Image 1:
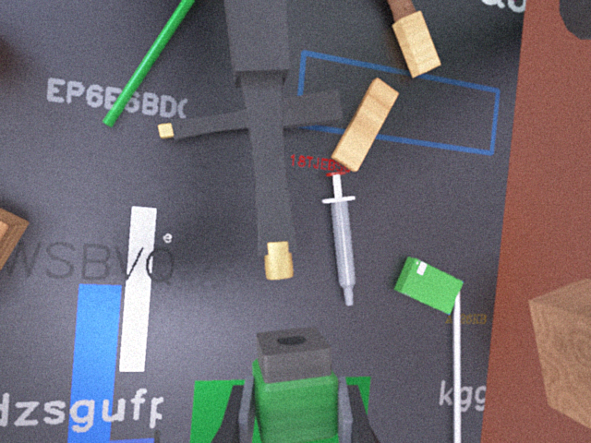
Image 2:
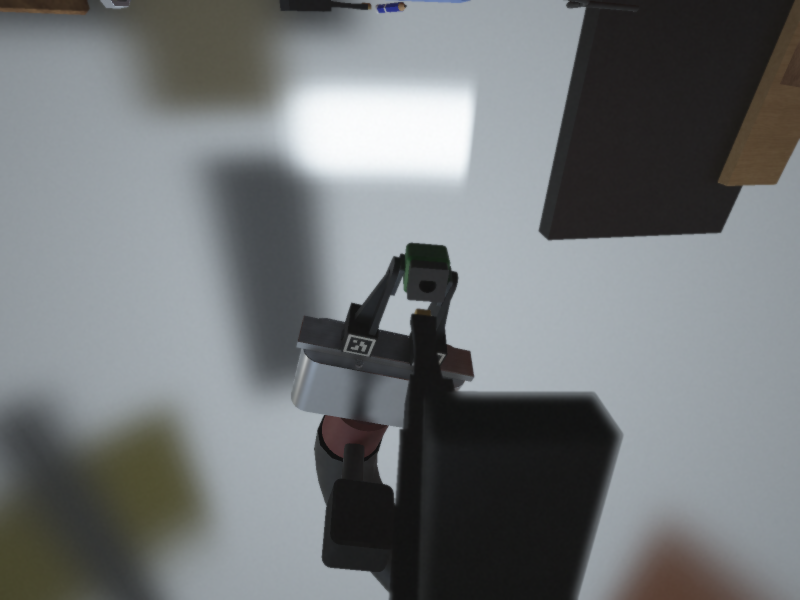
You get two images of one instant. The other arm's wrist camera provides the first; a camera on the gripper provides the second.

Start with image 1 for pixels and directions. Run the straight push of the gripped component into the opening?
No. Swing the gripped component's back end 3° right and 6° to the near side, pivoting on its tip. Twist it 2° counterclockwise, as seen from its back end. Shift the gripped component 2.4 mm right and 3.5 mm to the far side. Then push it straight in.
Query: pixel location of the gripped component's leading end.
(280, 277)
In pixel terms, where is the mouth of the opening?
(291, 340)
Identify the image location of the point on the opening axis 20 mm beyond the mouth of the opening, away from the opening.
(288, 267)
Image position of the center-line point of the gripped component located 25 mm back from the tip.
(271, 182)
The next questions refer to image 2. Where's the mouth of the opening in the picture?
(427, 285)
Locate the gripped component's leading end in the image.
(422, 312)
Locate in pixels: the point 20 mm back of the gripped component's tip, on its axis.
(424, 337)
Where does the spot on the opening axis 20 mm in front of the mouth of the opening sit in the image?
(430, 310)
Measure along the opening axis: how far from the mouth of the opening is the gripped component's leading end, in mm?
18.2 mm
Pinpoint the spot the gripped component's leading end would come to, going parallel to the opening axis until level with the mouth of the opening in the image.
(420, 290)
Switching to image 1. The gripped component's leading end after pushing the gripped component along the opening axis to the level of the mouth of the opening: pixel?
(282, 345)
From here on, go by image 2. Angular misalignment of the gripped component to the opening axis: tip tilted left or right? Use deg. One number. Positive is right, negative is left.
1
